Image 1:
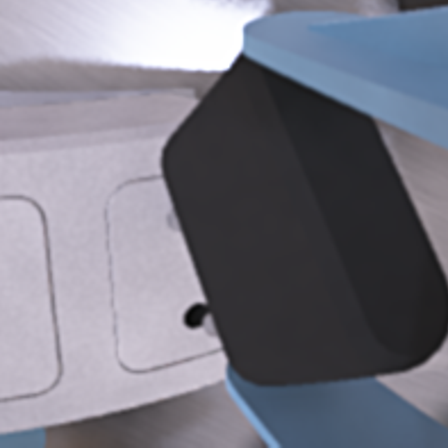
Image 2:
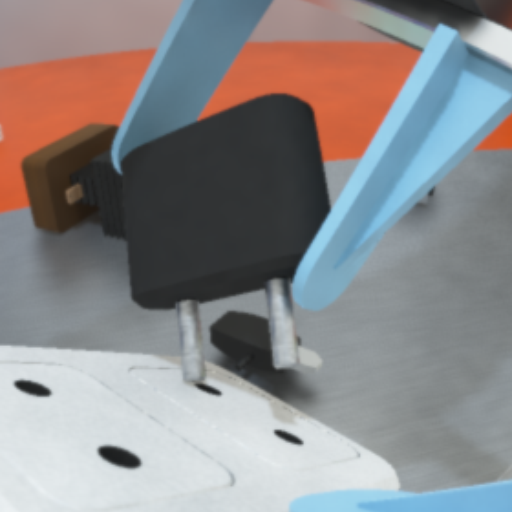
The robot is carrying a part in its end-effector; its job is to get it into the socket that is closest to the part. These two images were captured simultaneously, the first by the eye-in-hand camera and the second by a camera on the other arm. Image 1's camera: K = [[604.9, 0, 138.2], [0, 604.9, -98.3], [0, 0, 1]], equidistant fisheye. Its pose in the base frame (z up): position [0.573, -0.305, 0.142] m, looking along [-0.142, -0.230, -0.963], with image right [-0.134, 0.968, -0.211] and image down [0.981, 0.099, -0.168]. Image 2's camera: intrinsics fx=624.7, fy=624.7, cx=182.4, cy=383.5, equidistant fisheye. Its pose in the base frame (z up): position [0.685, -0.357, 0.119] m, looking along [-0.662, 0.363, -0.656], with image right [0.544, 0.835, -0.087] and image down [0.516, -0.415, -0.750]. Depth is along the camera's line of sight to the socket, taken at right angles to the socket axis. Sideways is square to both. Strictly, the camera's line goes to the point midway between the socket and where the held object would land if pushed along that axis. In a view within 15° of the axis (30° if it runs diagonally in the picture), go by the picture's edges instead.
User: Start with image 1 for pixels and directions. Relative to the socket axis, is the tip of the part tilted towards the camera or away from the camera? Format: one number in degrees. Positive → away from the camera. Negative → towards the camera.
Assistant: 25
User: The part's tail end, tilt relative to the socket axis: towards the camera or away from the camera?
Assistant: towards
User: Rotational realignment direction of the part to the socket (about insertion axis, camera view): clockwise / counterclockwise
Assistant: clockwise
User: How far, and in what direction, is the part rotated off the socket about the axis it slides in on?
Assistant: 3 degrees counterclockwise
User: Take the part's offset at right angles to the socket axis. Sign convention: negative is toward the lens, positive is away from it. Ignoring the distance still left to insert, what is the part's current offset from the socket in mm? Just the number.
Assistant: -4
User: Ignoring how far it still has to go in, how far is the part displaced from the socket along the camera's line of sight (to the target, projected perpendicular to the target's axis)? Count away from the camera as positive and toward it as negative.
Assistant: -4 mm
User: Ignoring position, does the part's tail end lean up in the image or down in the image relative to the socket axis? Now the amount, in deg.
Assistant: up, 21°
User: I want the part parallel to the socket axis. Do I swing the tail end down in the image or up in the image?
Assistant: down
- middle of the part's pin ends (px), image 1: (196, 272)
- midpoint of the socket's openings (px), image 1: (194, 270)
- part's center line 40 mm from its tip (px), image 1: (327, 203)
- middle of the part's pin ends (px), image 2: (238, 374)
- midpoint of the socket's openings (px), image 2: (246, 412)
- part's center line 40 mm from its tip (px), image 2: (214, 160)
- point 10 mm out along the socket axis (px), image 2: (267, 360)
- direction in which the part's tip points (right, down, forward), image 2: [0.10, 0.99, -0.07]
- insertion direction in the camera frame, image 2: [-0.33, 0.91, 0.26]
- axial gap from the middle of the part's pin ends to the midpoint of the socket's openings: 6 mm
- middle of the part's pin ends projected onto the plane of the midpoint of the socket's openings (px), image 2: (226, 405)
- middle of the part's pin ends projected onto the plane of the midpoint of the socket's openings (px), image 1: (179, 260)
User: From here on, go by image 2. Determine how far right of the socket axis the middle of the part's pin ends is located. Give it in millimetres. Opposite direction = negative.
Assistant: -4
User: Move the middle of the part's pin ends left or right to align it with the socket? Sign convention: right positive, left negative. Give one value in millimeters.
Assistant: 4
